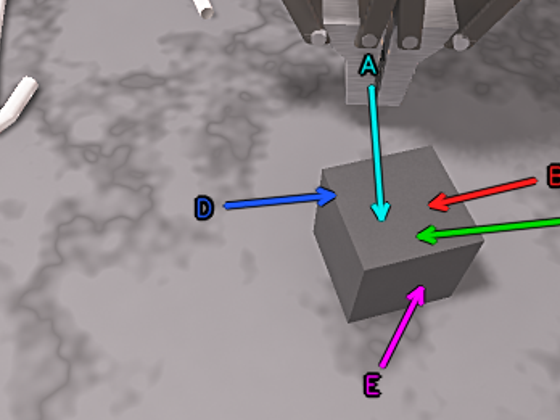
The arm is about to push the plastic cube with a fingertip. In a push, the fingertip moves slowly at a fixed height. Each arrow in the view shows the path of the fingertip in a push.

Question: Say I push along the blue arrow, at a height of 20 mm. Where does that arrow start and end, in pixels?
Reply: From [226, 205] to [332, 195]

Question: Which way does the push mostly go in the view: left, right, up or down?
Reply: right

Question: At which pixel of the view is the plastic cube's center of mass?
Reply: [389, 235]

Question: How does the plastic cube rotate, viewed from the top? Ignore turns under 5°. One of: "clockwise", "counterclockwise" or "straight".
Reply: clockwise
